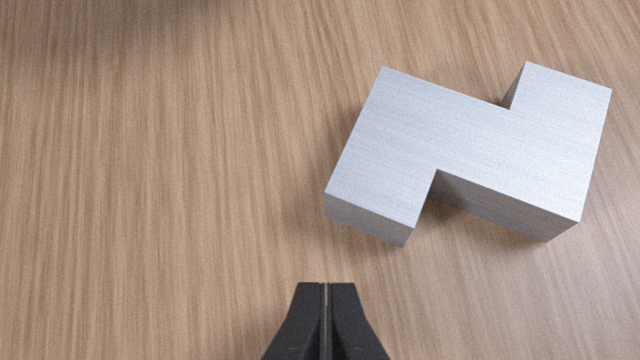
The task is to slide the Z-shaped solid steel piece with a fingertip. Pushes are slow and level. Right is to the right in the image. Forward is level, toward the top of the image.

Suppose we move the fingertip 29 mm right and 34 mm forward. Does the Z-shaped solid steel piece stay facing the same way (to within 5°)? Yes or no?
Yes
